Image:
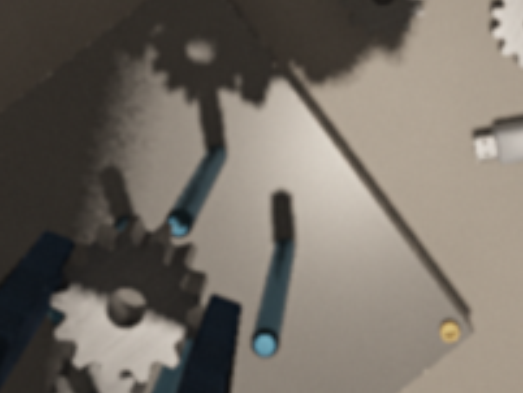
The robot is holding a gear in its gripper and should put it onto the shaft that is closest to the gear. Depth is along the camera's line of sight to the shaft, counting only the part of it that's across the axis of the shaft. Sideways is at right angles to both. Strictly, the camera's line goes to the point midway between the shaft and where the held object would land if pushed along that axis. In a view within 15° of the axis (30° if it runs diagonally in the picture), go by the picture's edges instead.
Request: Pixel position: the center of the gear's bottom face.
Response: (136, 286)
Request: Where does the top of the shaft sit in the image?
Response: (178, 225)
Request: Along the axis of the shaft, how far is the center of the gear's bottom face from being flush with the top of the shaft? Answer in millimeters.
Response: 39.6 mm
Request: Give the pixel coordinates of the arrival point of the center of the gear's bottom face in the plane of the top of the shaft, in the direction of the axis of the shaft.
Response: (177, 214)
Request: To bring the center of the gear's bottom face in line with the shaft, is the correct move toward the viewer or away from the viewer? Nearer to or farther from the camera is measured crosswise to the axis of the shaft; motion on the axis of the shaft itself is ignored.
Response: Away
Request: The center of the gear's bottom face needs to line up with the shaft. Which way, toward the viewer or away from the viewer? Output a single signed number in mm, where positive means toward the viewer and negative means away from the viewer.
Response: -2.0
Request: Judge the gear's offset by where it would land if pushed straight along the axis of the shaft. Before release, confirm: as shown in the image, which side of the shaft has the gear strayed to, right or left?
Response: Left
